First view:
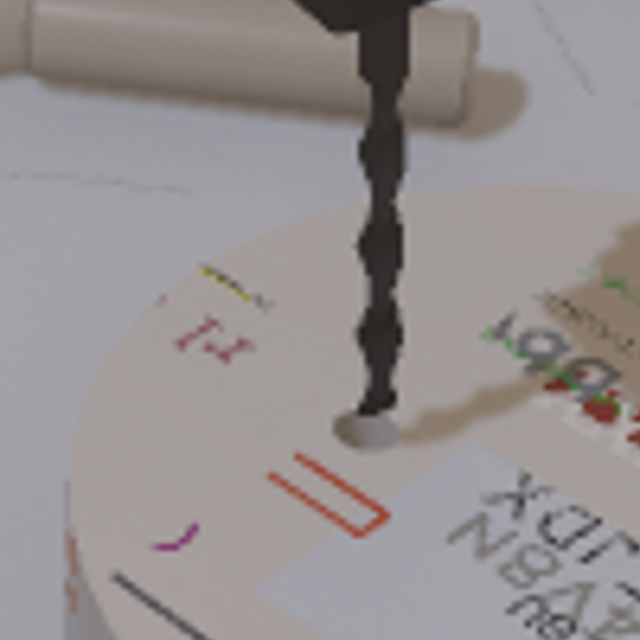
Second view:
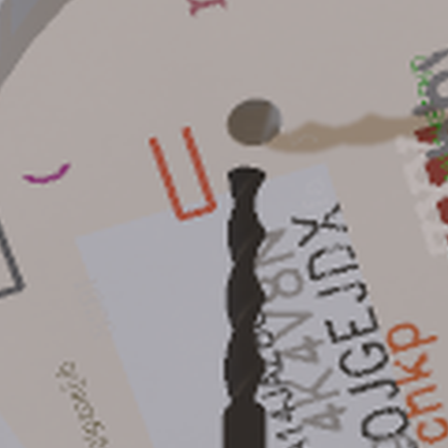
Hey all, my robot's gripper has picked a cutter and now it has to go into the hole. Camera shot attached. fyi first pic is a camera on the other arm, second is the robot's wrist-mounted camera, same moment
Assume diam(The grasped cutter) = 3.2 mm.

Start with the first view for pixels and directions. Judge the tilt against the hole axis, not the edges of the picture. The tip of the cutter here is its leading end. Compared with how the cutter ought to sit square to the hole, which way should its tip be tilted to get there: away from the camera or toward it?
Toward it
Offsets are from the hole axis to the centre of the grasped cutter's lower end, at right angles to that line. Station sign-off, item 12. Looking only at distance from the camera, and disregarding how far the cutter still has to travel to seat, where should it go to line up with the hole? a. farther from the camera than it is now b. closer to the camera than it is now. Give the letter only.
a
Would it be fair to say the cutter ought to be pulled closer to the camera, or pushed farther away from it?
pushed
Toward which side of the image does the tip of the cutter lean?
Right
